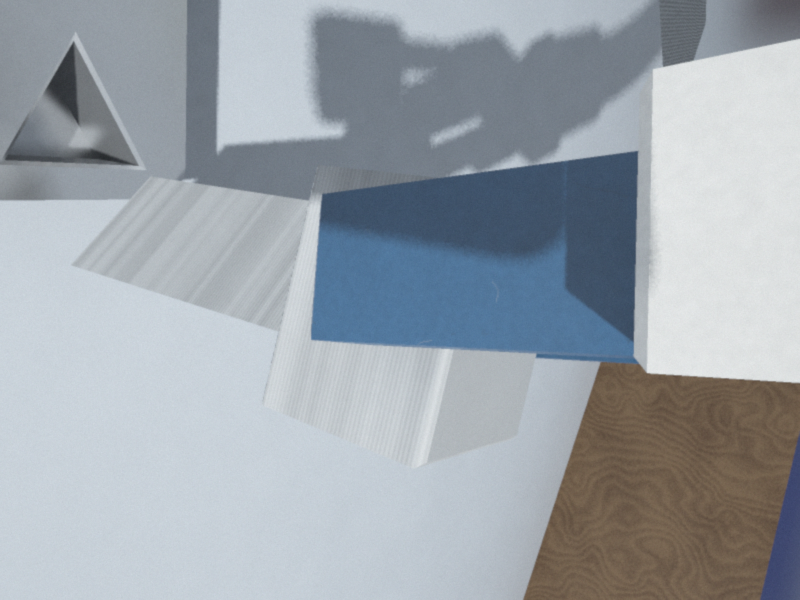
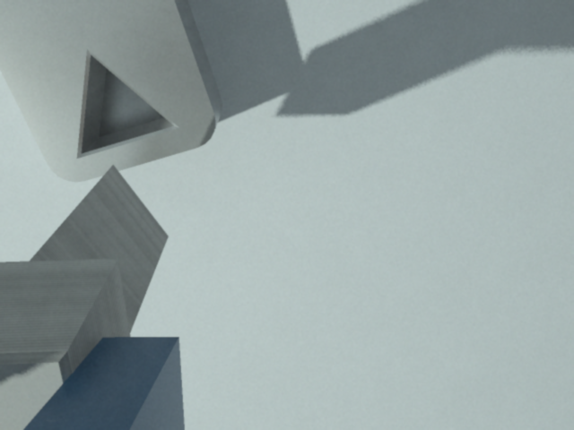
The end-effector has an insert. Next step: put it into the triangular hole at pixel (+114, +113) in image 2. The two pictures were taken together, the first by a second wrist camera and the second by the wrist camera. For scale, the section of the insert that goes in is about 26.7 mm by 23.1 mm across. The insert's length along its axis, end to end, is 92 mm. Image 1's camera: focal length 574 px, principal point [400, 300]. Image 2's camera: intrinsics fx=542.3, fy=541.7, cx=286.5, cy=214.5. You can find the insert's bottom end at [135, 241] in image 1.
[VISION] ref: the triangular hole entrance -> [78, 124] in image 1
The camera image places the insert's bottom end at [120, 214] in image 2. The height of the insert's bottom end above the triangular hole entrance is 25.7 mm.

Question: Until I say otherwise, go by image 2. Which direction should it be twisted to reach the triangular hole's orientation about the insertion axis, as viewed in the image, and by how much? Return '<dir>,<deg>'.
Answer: counterclockwise,15

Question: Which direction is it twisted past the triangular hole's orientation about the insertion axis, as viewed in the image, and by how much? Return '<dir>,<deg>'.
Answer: clockwise,15

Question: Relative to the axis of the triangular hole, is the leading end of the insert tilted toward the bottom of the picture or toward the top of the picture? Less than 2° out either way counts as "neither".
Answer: neither

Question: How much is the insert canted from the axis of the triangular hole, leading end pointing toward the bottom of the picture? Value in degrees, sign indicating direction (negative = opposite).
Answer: 1

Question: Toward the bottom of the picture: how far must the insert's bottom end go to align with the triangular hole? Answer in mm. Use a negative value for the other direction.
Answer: -24

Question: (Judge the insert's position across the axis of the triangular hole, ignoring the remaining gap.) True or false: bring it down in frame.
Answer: False
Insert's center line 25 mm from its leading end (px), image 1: [207, 260]
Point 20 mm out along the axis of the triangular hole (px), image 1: [126, 129]
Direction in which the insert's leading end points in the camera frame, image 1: [-0.83, -0.20, 0.51]
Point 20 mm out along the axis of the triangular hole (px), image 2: [96, 129]
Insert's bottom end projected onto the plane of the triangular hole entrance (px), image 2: [139, 183]
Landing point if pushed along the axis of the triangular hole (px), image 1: [75, 224]
